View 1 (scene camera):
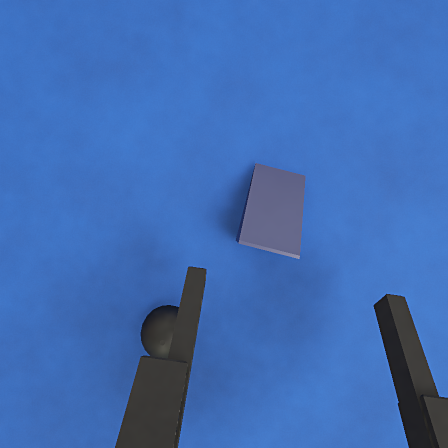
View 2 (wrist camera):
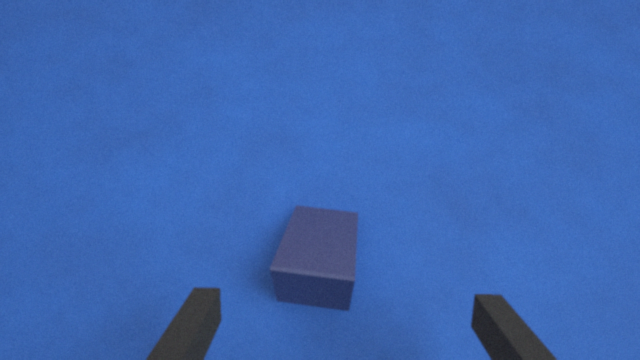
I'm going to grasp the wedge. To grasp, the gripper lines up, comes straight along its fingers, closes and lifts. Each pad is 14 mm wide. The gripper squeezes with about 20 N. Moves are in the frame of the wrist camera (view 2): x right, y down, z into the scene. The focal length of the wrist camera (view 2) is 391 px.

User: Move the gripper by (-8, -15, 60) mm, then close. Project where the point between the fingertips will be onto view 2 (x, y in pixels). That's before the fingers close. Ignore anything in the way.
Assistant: (324, 241)

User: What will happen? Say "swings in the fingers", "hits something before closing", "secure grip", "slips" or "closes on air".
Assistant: secure grip

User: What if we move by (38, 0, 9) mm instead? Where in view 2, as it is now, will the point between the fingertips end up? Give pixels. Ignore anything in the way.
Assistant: (437, 299)

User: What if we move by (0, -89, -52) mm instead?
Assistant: (359, 27)

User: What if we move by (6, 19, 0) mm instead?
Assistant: (360, 354)

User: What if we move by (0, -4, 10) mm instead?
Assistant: (344, 287)

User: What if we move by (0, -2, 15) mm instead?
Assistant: (343, 288)

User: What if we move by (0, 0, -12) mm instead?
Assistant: (348, 316)
